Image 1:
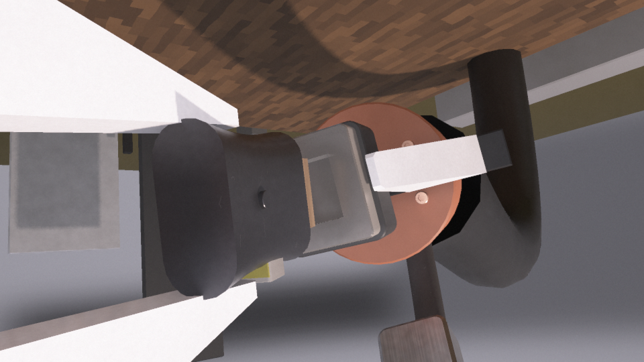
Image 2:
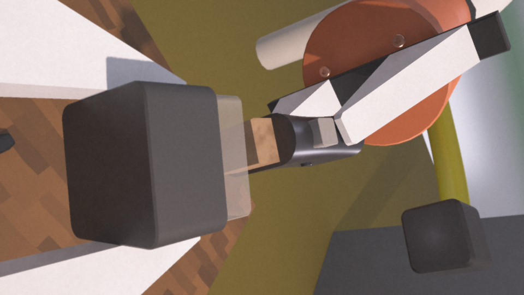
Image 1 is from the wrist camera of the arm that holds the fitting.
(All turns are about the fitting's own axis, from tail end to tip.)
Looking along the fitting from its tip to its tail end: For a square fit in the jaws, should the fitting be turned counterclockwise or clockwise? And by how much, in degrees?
0.0°
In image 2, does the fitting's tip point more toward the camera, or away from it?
Toward
